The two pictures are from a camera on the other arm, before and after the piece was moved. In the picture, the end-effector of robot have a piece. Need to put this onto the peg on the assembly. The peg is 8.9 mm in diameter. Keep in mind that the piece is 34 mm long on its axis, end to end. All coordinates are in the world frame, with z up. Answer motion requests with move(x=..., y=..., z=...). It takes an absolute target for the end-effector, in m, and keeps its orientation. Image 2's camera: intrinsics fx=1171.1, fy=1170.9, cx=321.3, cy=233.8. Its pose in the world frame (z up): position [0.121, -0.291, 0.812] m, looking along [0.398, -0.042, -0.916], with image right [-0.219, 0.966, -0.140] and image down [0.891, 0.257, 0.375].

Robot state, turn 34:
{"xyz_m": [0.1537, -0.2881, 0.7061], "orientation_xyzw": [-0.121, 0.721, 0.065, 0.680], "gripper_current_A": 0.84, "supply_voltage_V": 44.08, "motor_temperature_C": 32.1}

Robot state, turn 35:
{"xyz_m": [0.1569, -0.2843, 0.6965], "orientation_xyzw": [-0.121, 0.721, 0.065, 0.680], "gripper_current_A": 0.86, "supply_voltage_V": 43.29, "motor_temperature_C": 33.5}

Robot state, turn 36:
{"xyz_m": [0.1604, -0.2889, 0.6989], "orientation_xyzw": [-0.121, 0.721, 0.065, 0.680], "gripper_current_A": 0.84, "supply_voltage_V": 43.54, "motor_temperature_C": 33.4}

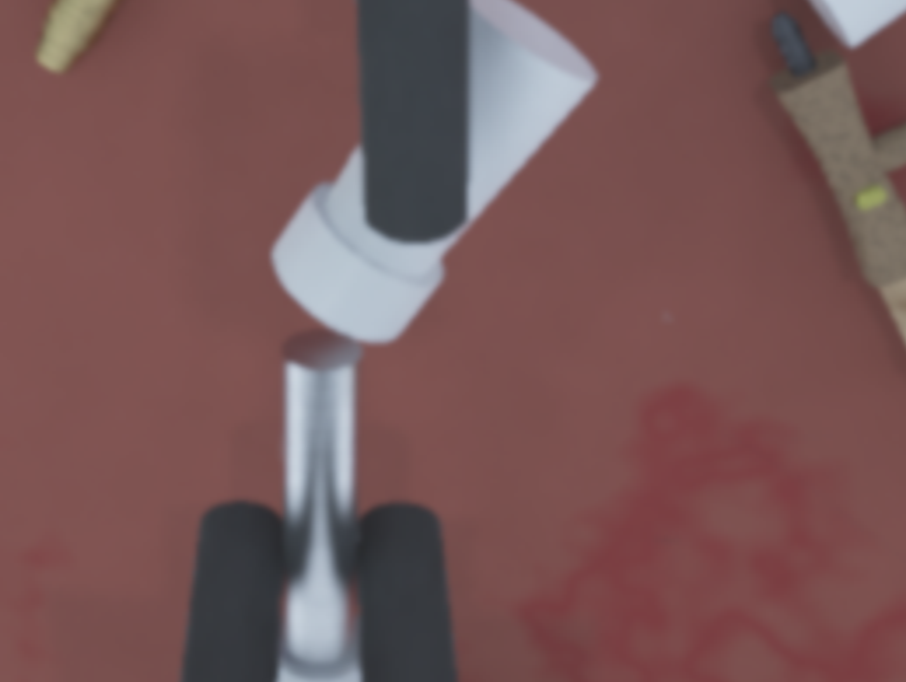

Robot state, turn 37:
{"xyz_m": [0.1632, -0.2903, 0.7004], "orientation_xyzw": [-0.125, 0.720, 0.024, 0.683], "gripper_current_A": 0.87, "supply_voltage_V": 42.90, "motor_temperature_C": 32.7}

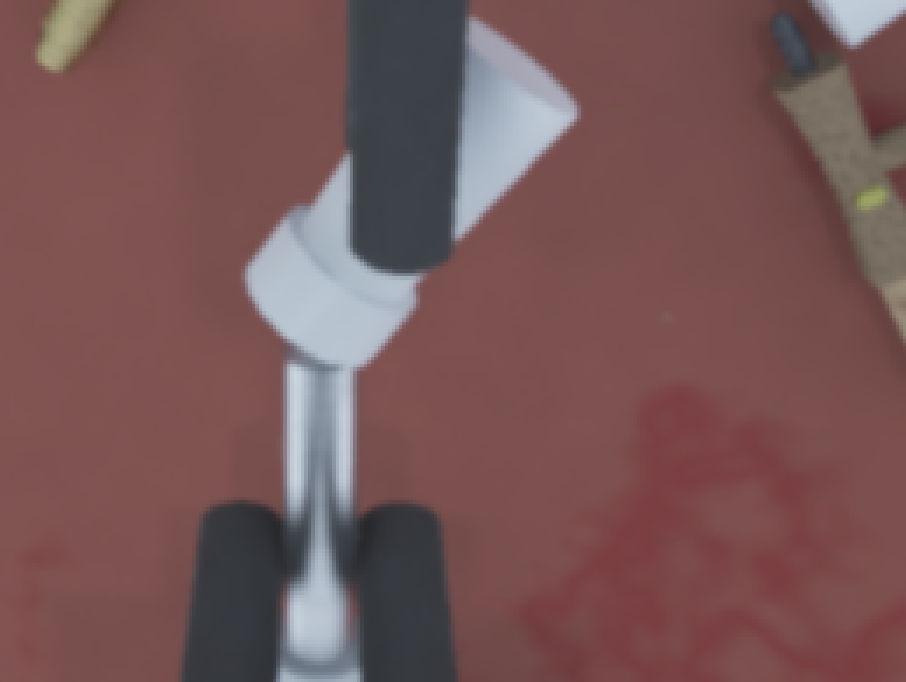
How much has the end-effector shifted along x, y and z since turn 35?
[0.0063, -0.0060, 0.0039]
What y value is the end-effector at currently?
-0.2903 m
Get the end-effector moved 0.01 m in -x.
move(x=0.1532, y=-0.2903, z=0.7004)
